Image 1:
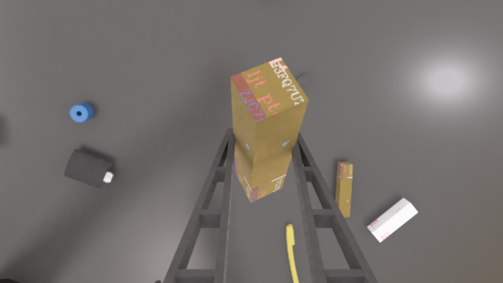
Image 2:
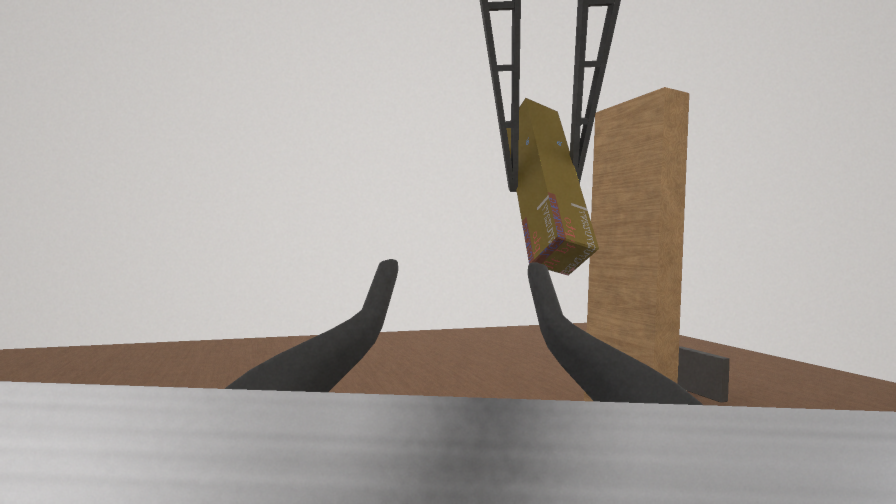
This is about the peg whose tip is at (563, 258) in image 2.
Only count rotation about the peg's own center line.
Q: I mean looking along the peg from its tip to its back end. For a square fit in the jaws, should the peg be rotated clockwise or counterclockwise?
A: Counterclockwise
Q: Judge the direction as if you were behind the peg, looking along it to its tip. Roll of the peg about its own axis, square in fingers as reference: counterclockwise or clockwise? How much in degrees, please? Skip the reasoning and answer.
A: Counterclockwise, 26°
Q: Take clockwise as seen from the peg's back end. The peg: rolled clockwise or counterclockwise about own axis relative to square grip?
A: Counterclockwise
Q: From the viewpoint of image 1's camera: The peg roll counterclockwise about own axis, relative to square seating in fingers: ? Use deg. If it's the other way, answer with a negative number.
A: +26
